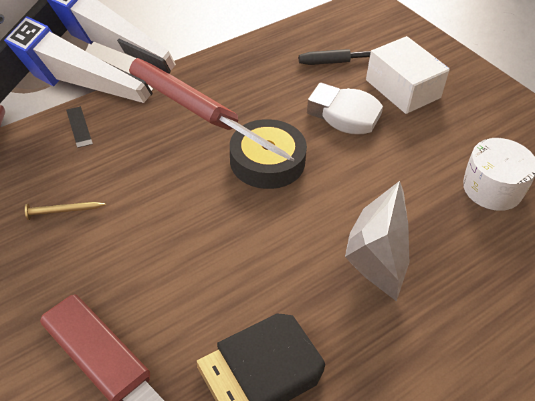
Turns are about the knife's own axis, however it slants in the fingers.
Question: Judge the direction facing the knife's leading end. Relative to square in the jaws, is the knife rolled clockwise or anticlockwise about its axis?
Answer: Anticlockwise
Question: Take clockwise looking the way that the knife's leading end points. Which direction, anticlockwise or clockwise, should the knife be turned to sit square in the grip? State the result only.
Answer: Anticlockwise
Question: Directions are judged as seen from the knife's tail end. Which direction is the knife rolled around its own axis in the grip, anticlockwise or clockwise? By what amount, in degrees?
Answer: 25° clockwise
